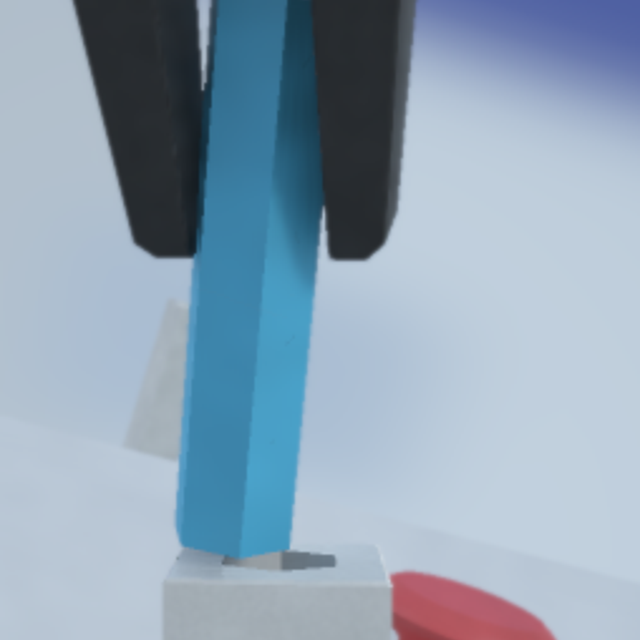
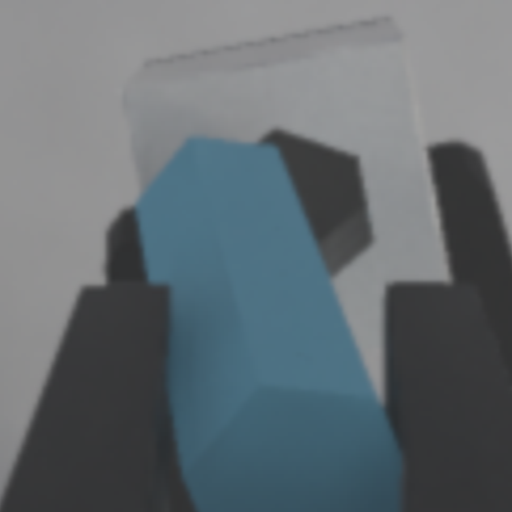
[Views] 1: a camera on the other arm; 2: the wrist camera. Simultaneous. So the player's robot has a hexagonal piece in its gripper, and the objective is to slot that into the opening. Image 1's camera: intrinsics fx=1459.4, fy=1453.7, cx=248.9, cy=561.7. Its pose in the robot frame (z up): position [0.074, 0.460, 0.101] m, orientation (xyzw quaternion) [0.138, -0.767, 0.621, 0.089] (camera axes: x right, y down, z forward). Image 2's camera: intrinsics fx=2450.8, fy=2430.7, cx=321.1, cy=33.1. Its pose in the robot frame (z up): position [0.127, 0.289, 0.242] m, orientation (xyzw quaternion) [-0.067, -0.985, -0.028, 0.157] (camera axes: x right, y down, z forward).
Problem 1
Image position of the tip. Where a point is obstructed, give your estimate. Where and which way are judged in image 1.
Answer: [231, 536]
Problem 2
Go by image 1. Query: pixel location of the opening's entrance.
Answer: [279, 560]
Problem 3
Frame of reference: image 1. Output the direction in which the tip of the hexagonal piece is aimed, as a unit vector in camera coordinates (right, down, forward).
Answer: [-0.08, 0.93, 0.35]
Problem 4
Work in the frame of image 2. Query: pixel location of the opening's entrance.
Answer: [291, 213]
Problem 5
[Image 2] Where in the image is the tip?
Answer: [221, 212]
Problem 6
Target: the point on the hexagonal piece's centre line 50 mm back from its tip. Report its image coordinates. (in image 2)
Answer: [299, 477]
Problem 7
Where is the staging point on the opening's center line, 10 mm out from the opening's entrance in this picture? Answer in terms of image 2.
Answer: [290, 231]
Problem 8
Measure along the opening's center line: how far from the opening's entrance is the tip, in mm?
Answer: 2 mm
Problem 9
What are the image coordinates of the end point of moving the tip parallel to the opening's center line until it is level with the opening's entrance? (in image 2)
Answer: [222, 208]
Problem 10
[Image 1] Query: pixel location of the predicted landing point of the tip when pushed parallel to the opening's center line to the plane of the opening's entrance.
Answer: [231, 557]
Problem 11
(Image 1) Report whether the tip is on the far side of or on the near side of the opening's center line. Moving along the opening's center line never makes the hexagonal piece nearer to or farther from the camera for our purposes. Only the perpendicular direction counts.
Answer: far side
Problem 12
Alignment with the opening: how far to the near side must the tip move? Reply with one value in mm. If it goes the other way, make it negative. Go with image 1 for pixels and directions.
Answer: 1
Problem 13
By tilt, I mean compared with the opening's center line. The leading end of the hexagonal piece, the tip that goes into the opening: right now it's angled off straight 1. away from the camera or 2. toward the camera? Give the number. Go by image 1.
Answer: 1
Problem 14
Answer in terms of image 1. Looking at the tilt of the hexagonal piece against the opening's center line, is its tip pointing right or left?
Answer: left
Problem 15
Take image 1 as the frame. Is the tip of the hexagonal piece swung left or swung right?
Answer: It's swung left.
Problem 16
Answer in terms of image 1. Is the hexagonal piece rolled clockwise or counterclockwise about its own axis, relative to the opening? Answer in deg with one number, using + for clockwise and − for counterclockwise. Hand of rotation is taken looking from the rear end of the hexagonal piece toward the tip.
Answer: -11
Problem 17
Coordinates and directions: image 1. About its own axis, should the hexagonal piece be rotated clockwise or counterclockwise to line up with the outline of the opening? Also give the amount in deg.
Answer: clockwise, 11°
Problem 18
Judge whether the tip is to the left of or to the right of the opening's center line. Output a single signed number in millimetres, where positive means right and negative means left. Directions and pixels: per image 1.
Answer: -5
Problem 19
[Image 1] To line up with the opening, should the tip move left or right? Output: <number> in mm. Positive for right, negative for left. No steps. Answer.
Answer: 5
